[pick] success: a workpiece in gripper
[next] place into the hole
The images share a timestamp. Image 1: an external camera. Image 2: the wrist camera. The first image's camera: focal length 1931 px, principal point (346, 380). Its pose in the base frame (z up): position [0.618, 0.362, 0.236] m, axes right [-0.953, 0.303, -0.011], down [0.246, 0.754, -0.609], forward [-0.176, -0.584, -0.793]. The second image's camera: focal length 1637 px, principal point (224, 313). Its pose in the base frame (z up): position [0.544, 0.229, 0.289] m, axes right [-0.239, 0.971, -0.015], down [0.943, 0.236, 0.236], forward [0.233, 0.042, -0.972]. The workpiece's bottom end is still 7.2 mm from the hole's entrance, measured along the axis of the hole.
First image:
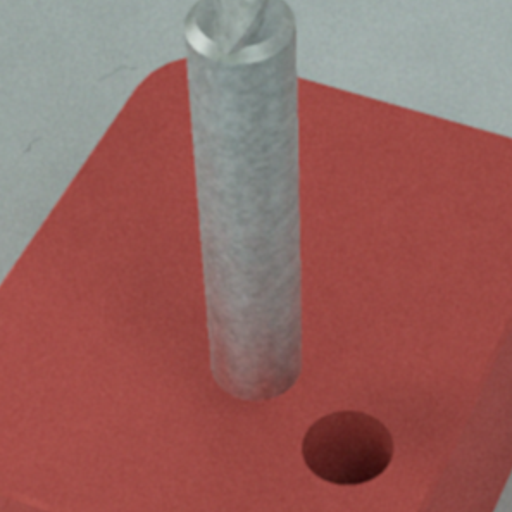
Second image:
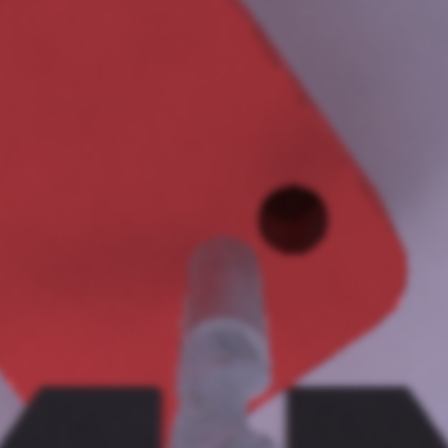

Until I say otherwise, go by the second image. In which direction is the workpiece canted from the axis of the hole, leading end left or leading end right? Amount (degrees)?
1 deg left

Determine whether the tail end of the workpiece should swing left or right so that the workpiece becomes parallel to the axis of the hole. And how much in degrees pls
1 deg left

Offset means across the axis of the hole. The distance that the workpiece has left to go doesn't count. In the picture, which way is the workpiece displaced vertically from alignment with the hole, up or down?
Down

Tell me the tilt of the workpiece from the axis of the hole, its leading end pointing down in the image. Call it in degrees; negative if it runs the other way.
1
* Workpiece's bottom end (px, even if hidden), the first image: (257, 369)
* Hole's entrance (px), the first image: (347, 447)
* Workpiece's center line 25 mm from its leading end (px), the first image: (249, 213)
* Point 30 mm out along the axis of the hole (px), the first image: (344, 266)
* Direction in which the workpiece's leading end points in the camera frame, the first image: [-0.01, 0.60, 0.80]
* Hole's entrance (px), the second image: (293, 220)
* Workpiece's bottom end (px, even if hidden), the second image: (224, 270)
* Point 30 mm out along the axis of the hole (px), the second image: (299, 265)
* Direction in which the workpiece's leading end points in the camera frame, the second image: [0.00, -0.22, 0.97]
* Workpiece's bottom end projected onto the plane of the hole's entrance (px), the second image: (224, 259)
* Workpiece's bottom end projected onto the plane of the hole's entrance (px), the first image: (260, 409)
